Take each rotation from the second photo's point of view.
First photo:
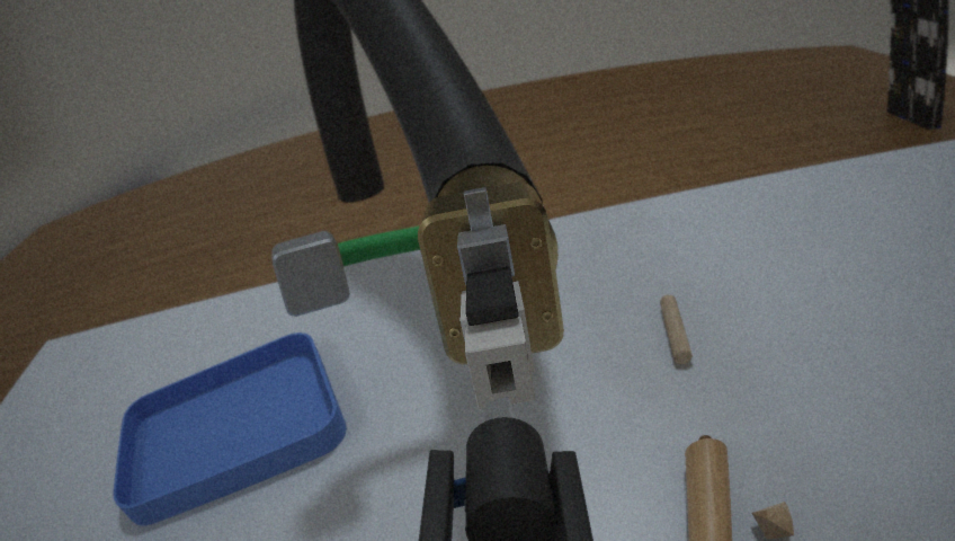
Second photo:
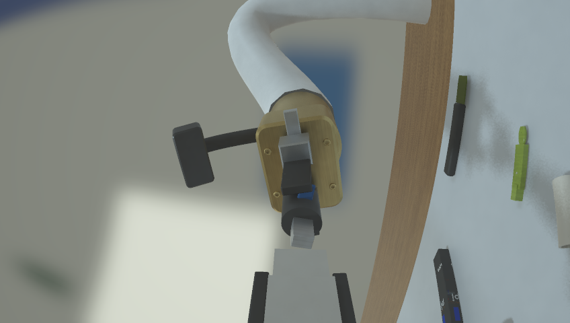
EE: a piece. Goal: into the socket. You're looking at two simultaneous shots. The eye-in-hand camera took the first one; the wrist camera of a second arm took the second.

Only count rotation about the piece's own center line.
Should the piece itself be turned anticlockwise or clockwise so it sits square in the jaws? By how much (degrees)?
21° anticlockwise
